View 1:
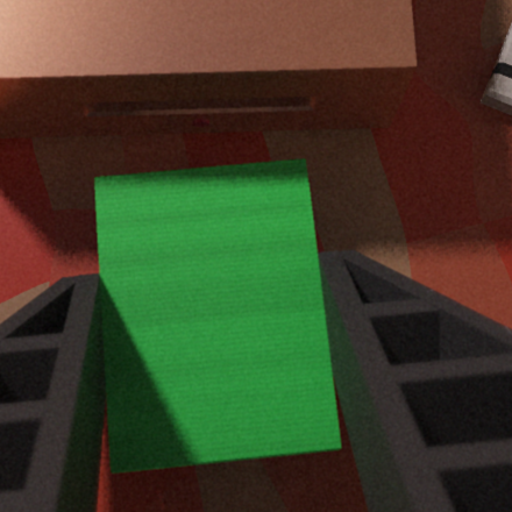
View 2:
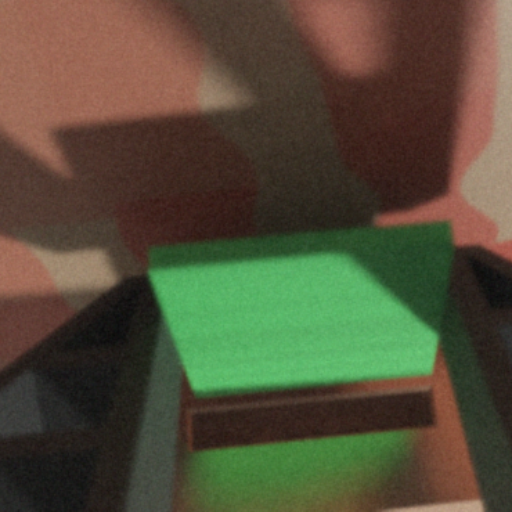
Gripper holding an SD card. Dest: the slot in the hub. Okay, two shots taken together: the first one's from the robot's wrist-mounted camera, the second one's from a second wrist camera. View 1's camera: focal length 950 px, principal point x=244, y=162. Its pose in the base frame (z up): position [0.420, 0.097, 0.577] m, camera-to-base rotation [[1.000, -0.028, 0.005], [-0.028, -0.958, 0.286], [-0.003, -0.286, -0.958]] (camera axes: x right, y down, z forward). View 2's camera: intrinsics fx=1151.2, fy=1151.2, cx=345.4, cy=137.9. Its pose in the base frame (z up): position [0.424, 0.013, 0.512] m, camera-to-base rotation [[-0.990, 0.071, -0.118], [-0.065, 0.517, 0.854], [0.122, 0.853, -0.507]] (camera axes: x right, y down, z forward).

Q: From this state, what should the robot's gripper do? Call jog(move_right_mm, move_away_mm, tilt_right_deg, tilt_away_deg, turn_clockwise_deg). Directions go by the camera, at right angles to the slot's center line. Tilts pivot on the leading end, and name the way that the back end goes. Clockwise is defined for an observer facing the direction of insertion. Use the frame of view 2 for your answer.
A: jog(0.5, -2.1, 4, 1, -1)

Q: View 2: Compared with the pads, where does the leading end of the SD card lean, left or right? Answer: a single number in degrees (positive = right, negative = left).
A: 0
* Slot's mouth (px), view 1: x=198, y=106
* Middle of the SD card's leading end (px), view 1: x=200, y=169
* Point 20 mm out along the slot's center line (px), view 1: x=201, y=280
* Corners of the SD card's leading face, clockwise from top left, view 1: x=94, y=176, x=305, y=157, x=304, y=163, x=96, y=181
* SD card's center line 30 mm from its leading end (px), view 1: x=224, y=441
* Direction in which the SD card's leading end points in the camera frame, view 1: [-0.10, -0.95, 0.29]
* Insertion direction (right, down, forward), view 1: [-0.03, -0.96, 0.29]
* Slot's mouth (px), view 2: x=313, y=418
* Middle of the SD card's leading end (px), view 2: x=313, y=377
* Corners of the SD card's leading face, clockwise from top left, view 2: x=195, y=378, x=428, y=355, x=431, y=375, x=196, y=398
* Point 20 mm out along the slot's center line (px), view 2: x=321, y=350
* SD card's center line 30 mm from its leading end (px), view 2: x=302, y=254
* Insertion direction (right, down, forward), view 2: [-0.06, 0.52, 0.85]
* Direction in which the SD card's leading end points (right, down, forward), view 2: [0.00, 0.51, 0.86]
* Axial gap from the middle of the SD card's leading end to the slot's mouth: 7 mm
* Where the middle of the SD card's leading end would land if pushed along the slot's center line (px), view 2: x=310, y=398
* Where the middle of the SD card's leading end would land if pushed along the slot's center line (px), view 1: x=199, y=112
